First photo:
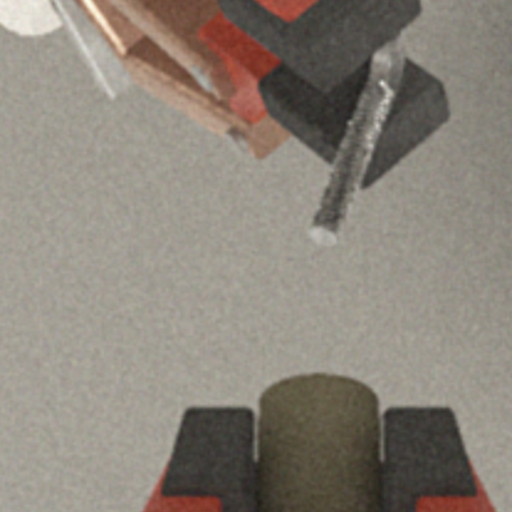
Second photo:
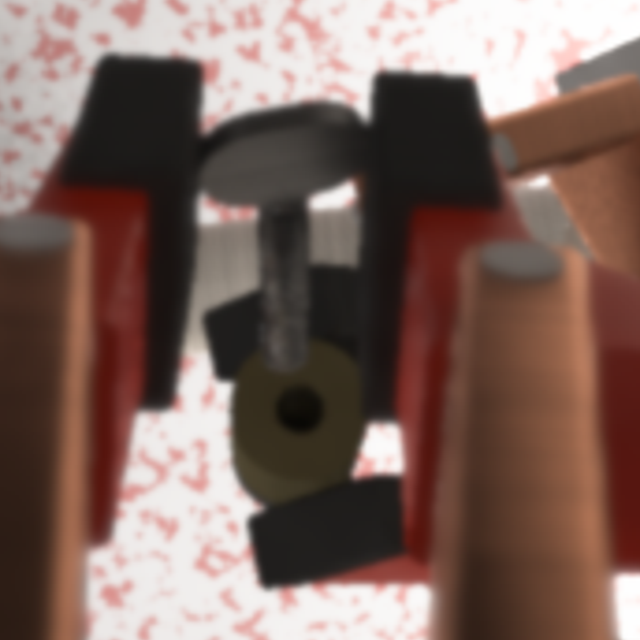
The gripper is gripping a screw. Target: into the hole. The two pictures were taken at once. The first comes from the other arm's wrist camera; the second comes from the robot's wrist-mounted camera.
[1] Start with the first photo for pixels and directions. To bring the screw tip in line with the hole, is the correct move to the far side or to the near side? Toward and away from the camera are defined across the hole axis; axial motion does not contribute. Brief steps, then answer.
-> Tip at (322, 236), hole at (319, 405)
Gap along the axis ≈ 24.7 mm
Pushed straight in, it lands at (323, 413)
Its miss has a component of 8.1 px to the far side
Scale that way ≈ 4.53 px/mm
Offset = 8.1 / 4.53 = 1.8 mm
Final answer: Near side
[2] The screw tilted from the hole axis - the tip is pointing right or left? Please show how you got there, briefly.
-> Tip at (322, 236)
30 mm back along its center line: (392, 55)
If it were straight, that would be at (322, 54)
The difference has a component of 70.0 px right
At about 7.58 px/mm, that's 70.0 / 7.58 = 9.2 mm
Its back end leans asin(9.2 / 30) = 18° that way, so its tip points left
Final answer: Left
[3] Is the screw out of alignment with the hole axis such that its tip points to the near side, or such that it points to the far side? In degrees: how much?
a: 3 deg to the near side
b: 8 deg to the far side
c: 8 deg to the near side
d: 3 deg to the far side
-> d
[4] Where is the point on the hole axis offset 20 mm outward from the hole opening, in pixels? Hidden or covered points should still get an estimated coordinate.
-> (319, 259)
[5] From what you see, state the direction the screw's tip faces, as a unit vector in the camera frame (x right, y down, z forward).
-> [-0.31, 0.85, -0.42]
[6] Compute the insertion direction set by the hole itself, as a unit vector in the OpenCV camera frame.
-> [0.00, 0.88, -0.48]
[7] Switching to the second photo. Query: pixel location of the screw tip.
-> (285, 352)
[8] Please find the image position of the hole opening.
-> (299, 408)
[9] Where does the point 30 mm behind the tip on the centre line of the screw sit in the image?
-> (282, 134)
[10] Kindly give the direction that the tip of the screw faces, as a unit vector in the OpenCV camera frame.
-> [-0.01, 0.58, 0.81]
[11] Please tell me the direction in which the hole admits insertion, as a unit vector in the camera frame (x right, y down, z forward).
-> [-0.03, 0.30, 0.95]
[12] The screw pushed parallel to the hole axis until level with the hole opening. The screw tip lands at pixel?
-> (280, 408)
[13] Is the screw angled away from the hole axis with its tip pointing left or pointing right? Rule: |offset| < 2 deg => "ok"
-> ok
